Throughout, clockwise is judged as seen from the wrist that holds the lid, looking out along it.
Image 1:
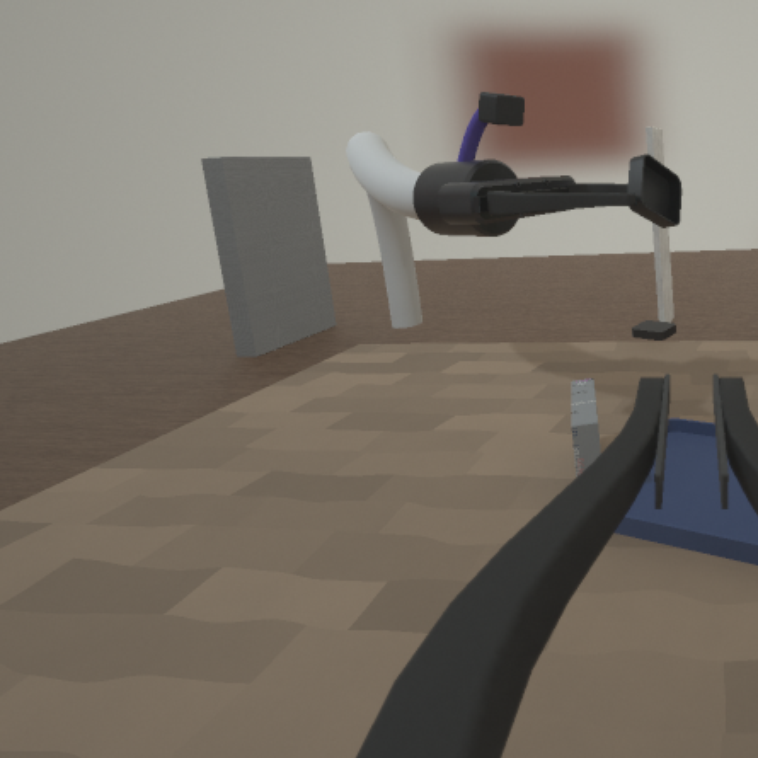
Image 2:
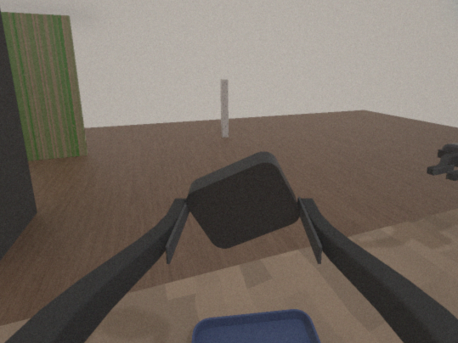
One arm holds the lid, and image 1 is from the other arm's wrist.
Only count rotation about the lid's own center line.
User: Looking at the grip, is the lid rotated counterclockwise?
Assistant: Yes
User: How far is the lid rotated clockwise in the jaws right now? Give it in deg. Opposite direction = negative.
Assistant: -26
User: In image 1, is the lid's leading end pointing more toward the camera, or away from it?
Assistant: Toward
